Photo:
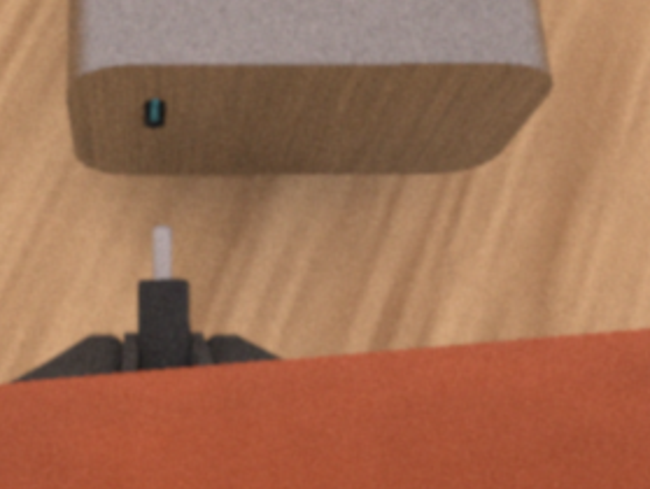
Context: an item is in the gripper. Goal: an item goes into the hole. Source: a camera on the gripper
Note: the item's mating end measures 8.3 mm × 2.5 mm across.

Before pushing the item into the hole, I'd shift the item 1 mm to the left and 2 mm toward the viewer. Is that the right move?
Not yet. That move goes the wrong way. Swing the item's tail end 3° toward the viewer, pivoting on its tip. Move the item 1 mm to the left and 2 mm away from the viewer. Then push it straight in.
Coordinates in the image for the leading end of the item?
x=161, y=235
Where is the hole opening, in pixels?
x=154, y=114
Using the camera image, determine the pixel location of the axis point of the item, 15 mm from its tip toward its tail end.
x=163, y=353
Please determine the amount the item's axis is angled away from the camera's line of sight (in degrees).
73°
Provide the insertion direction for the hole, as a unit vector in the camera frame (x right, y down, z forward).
[0.00, -0.94, 0.34]
